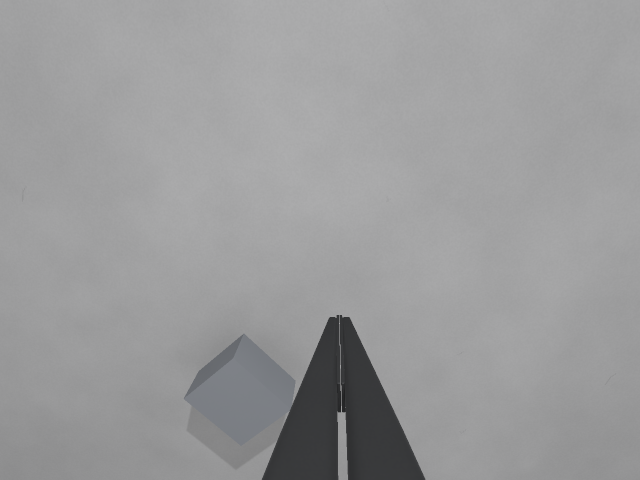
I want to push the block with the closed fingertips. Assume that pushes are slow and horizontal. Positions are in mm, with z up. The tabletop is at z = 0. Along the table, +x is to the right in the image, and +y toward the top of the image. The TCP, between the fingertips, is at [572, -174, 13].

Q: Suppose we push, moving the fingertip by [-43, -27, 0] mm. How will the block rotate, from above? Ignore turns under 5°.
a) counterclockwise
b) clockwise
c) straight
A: a

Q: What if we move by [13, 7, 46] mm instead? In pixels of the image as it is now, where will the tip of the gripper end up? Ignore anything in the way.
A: [391, 401]
